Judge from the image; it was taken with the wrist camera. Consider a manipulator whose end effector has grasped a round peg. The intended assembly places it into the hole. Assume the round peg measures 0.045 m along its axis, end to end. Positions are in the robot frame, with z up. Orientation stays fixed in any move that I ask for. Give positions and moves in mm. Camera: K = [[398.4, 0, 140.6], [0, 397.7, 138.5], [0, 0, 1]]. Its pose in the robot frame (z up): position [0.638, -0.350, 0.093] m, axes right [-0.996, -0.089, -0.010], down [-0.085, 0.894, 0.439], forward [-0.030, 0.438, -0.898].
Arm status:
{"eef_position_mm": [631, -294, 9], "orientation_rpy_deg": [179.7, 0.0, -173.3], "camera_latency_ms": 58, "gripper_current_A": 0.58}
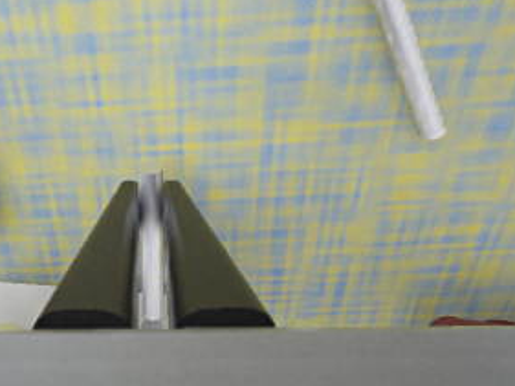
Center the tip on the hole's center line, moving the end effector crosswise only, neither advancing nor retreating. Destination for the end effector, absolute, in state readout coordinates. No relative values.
[630, -294, 8]
